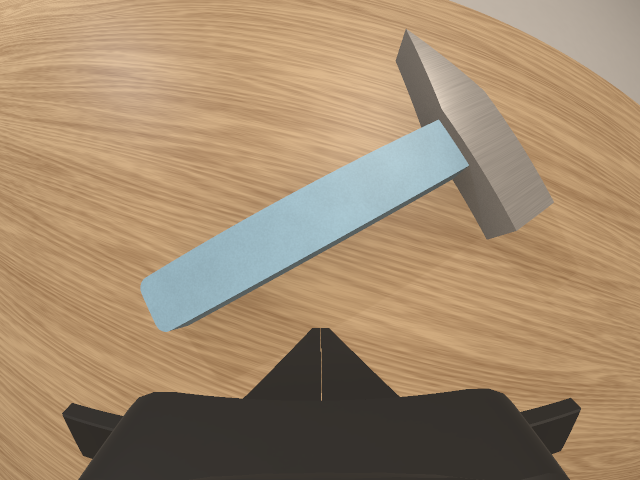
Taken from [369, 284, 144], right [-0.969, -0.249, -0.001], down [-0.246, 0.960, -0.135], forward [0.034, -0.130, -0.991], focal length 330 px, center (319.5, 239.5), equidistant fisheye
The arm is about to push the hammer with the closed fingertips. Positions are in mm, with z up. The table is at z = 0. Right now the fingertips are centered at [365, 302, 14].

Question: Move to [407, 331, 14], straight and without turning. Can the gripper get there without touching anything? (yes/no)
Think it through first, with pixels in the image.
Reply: Path of the gripper's tip: [320, 332] to [205, 370]
Height above the table: 14 mm to 14 mm
Nothing is in the way.
Answer: yes
